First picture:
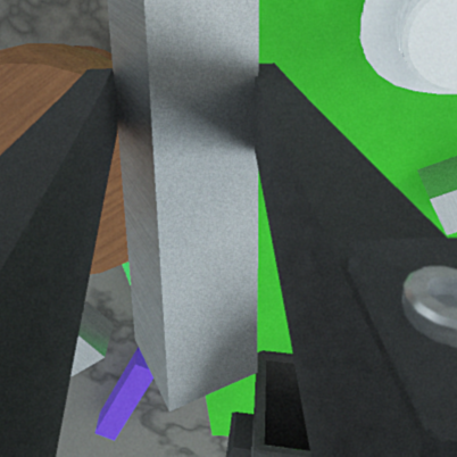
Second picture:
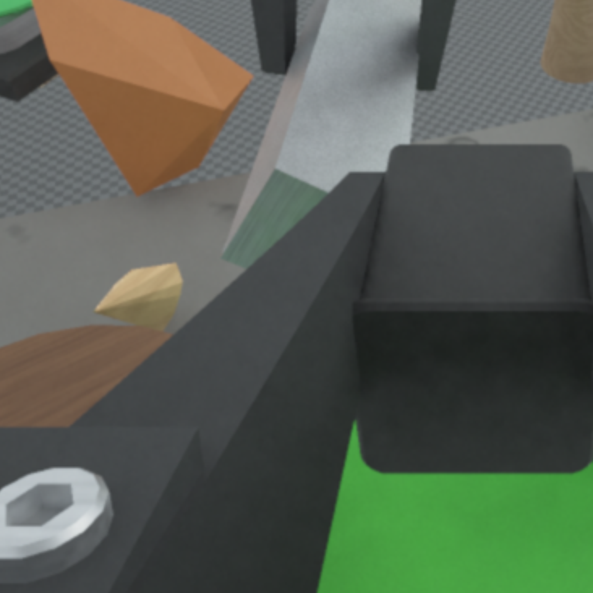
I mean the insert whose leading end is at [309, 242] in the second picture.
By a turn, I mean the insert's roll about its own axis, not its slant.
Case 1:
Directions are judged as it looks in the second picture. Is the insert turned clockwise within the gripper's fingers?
yes

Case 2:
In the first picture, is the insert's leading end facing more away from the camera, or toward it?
away
